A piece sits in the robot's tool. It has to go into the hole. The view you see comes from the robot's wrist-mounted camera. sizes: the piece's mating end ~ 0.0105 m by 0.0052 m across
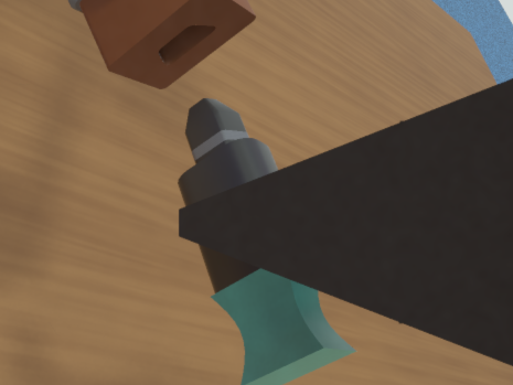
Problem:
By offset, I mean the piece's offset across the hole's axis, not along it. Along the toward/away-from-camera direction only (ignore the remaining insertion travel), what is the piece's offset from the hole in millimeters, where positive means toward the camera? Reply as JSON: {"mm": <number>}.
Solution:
{"mm": -1}

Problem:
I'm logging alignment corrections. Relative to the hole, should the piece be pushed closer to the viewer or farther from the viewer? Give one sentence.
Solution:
It should be pushed closer to the viewer.

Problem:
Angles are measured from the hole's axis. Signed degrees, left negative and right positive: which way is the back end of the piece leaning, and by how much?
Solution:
-4°

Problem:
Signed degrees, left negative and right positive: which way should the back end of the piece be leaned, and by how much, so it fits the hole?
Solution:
+4°

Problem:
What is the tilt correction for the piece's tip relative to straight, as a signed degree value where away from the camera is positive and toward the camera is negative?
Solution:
-10°

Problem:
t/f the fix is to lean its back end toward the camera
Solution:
false

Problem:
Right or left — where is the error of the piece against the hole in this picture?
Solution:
Left

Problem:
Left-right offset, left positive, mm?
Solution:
2 mm

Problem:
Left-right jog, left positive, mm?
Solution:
-2 mm
